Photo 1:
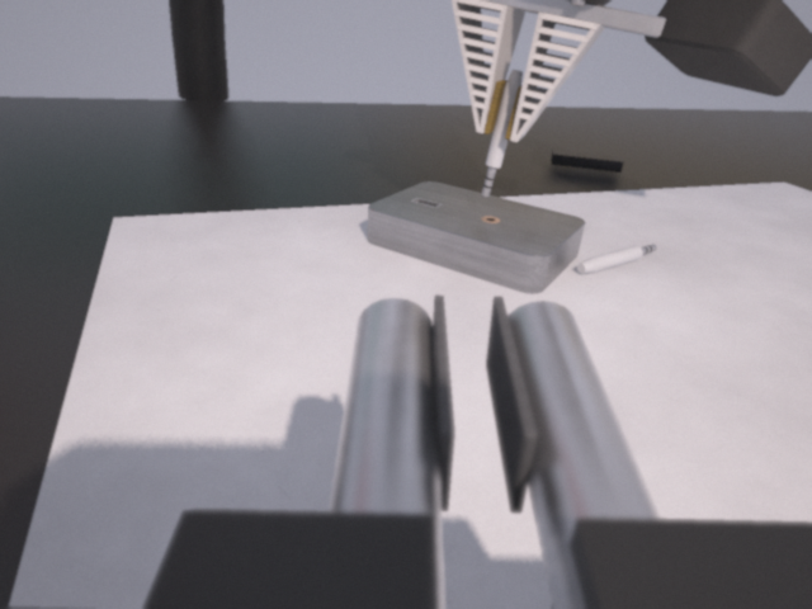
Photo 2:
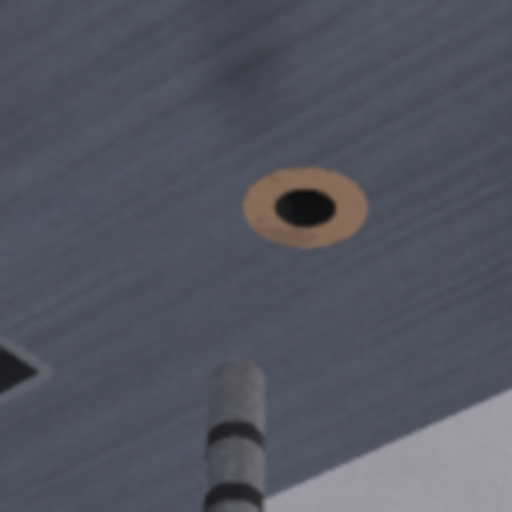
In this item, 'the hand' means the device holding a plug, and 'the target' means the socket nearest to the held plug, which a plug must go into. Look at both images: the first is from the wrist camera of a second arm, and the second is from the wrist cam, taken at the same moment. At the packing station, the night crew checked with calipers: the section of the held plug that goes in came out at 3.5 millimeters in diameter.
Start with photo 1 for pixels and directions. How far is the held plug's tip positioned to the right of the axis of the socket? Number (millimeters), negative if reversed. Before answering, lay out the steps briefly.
Tip at (485, 196), socket at (490, 219)
Gap along the axis ≈ 9.5 mm
Pushed straight in, it lands at (482, 216)
Its miss has a component of 8.7 px to the left
Scale that way ≈ 2.23 px/mm
Offset = 8.7 / 2.23 = 3.9 mm
Final answer: -3.9

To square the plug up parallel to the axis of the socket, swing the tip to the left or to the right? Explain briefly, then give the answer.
Tip at (485, 196)
50 mm back along its center line: (515, 78)
If it were straight, that would be at (501, 76)
The difference has a component of 14.0 px to the right
At about 2.5 px/mm, that's 14.0 / 2.5 = 5.6 mm
Its back end leans asin(5.6 / 50) = 6° that way, so its tip points to the left
Final answer: right

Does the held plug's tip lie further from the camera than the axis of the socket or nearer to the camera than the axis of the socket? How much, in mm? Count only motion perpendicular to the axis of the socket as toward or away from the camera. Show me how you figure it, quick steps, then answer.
Photo 1: tip at (485, 196), socket at (490, 219)
Photo 2: tip at (236, 372), socket at (305, 207)
Let g be the gap along the axis, d the offset away from photo 1's camera, and s the offset to the right in photo 1
s ≈ -3.9 mm
In photo 1 it looks 9.9 mm out along the axis: 0.94 g + 0.33 d = 9.9
In photo 2 it looks -4.4 mm across the axis (right is positive): -0.88 d + 0.47 s = -4.4
Solving: g = 9.5 mm, d = 2.9 mm
Final answer: 2.9 mm further

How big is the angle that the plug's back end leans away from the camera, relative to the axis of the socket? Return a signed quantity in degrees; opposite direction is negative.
2

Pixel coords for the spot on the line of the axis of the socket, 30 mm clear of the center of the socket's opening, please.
(500, 152)

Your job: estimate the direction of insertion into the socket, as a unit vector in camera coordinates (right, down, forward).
[-0.06, 0.87, 0.48]

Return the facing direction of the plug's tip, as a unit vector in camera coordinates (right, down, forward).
[-0.18, 0.87, 0.47]

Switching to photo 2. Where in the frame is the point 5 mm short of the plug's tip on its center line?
(235, 454)

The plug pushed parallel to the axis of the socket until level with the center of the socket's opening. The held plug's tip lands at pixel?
(241, 226)

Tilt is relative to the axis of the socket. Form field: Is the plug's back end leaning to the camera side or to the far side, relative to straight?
The back end leans 7° to the camera side.

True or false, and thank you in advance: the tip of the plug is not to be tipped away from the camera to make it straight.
True
